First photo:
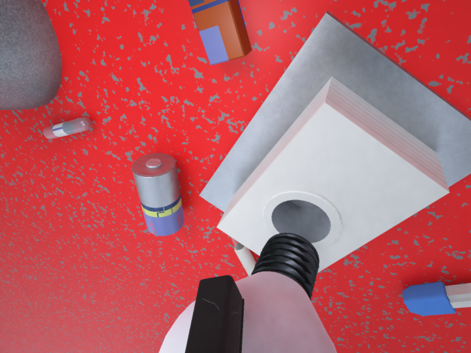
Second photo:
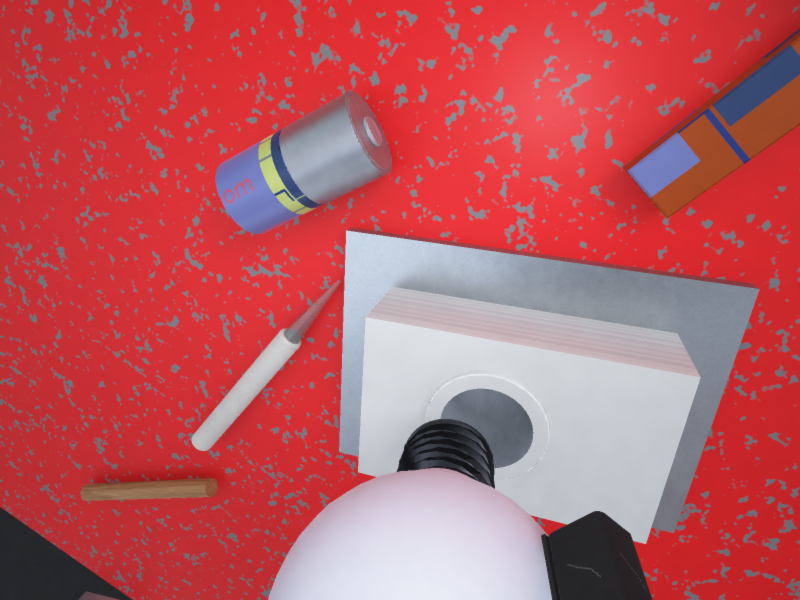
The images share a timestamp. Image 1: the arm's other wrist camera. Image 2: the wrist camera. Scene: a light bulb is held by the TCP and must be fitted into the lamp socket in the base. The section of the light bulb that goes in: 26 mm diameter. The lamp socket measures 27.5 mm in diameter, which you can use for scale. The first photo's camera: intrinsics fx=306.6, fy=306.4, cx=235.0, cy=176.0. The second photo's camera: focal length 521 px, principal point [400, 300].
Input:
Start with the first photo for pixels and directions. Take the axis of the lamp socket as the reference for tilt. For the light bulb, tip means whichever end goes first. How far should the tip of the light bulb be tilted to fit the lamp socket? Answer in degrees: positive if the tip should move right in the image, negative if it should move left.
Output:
-3°
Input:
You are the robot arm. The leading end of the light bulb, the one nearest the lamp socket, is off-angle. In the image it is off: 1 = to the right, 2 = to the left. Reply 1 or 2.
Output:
1
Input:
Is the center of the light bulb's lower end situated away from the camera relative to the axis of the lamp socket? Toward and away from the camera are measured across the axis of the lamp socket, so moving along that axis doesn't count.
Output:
yes
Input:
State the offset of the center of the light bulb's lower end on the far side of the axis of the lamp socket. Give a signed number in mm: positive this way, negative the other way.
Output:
9.6
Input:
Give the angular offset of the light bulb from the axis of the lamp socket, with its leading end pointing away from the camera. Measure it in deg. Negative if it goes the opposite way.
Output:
8
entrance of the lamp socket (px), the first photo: [300, 222]
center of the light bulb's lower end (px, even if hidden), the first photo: [291, 254]
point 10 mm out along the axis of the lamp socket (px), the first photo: [296, 238]
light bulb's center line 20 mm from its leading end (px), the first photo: [280, 286]
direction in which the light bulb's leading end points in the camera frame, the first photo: [0.37, -0.44, 0.82]
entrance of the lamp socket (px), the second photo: [485, 429]
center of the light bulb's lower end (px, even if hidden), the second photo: [447, 457]
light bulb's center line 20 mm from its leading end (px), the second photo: [442, 501]
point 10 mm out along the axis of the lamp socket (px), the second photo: [481, 449]
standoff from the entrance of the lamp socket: 11.7 mm
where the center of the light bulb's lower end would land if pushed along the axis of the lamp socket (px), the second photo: [454, 434]
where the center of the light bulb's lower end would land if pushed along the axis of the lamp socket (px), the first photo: [296, 236]
